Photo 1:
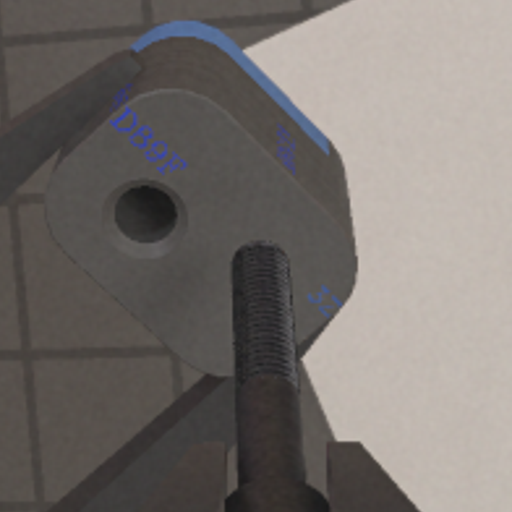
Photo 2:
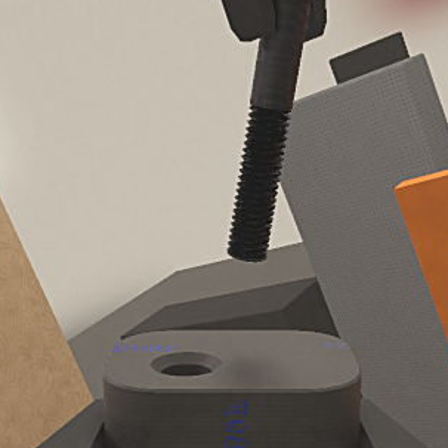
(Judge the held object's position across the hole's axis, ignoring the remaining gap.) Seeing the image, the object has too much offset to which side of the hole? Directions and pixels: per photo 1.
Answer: The right
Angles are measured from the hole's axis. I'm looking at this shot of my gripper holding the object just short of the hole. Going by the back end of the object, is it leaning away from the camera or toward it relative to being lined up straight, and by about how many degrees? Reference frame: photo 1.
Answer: Away from the camera, 9°
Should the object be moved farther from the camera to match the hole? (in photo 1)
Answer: Yes
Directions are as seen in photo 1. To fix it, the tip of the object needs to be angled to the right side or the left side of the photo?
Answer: It needs to be angled to the right side.
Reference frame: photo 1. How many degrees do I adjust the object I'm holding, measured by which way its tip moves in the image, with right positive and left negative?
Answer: 3°
